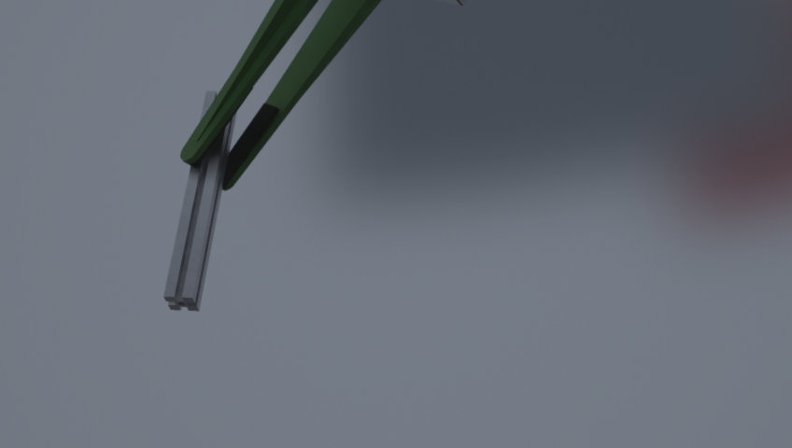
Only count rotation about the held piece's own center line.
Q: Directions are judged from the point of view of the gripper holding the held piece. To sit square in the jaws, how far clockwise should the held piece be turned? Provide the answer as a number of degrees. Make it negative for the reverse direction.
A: 31

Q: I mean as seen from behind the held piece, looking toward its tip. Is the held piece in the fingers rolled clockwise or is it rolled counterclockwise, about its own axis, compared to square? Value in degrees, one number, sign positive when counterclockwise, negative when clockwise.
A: 31

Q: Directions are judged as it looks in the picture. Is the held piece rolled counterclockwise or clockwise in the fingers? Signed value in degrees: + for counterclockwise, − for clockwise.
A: -31

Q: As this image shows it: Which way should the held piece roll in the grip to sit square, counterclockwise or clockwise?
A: counterclockwise
